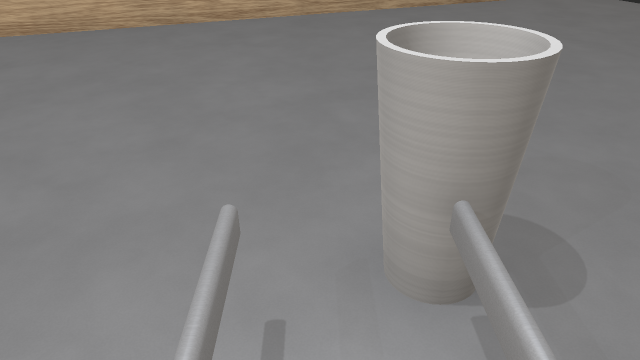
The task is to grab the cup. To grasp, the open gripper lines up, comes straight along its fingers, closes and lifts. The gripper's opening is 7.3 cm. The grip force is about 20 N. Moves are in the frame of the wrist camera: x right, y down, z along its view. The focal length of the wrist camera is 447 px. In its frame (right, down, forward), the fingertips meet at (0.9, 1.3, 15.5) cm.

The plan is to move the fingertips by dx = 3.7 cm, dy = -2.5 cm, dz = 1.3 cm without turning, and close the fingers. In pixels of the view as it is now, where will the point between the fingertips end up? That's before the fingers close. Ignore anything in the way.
(442, 148)

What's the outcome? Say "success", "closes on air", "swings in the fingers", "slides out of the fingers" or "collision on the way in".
success

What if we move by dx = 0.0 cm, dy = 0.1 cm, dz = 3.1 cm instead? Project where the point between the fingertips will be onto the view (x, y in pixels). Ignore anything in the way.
(341, 215)

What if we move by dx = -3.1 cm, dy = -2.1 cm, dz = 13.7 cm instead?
(285, 168)
